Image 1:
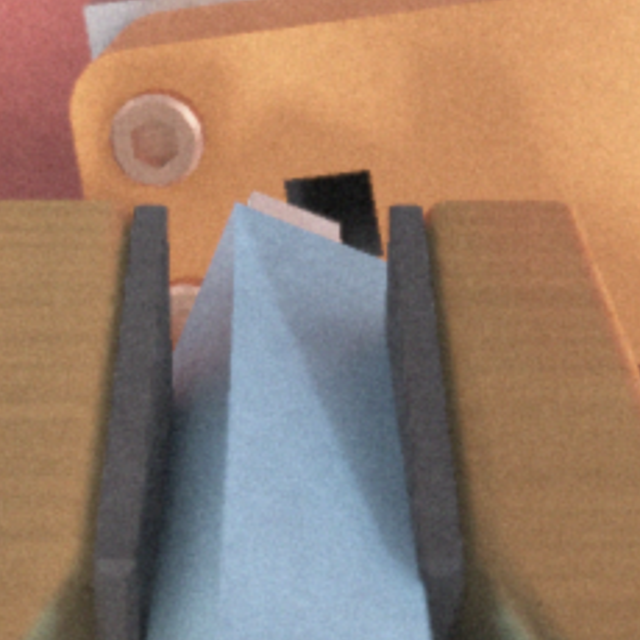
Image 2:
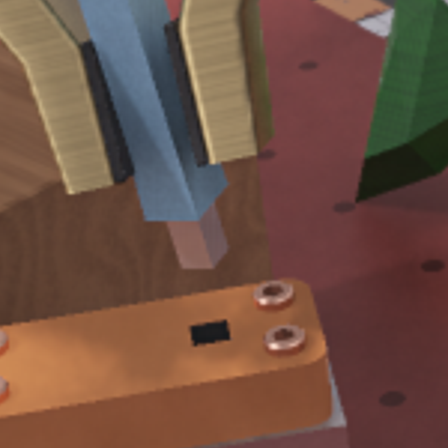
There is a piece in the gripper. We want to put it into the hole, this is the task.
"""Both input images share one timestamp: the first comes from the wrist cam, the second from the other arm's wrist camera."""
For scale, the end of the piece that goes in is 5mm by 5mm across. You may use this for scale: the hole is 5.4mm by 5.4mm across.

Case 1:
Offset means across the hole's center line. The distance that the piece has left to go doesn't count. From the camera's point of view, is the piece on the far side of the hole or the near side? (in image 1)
The near side

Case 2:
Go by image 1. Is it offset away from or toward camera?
Toward

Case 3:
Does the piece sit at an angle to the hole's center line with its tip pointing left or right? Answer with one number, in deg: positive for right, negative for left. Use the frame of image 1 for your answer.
-8

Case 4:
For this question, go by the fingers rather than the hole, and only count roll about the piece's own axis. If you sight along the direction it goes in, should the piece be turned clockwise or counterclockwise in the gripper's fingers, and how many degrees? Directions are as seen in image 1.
Counterclockwise, 22 degrees

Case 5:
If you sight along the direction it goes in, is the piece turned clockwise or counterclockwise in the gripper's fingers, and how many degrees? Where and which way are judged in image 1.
Clockwise, 22 degrees

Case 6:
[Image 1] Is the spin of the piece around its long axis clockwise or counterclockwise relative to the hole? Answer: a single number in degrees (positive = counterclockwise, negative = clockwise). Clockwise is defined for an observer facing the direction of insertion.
-32

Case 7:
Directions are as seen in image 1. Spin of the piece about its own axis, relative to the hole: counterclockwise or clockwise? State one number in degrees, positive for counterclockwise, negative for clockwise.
-32
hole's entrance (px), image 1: (333, 218)
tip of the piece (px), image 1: (278, 247)
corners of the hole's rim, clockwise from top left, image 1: (283, 179), (369, 169), (384, 256), (297, 266)
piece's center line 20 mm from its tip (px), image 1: (278, 429)
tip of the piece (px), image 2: (205, 259)
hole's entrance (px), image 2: (210, 332)
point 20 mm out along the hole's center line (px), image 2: (190, 209)
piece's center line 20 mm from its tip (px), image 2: (164, 131)
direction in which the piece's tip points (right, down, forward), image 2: [0.25, 0.86, 0.44]
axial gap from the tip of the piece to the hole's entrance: 14.0 mm
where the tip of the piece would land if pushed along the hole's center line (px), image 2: (218, 344)
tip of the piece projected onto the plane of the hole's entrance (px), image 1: (310, 164)

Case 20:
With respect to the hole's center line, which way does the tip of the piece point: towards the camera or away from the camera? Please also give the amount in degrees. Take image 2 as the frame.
2 degrees towards

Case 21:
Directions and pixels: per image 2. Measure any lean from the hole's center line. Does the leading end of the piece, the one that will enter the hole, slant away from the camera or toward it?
toward

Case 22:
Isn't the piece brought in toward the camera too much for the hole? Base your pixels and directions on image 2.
Yes

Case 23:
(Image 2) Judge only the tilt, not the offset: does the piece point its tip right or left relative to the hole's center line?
right

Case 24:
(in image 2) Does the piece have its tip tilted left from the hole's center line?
no
